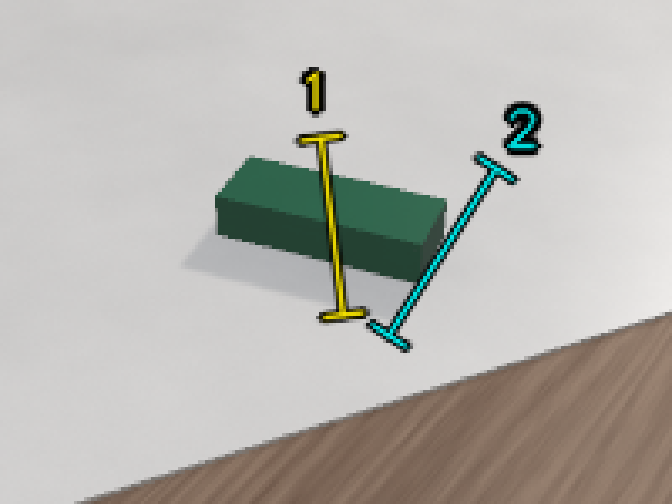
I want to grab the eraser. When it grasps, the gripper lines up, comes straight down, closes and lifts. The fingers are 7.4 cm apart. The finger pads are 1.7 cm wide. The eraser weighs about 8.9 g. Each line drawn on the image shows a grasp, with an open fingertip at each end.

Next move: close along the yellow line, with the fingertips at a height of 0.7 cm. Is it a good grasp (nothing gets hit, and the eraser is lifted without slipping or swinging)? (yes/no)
yes
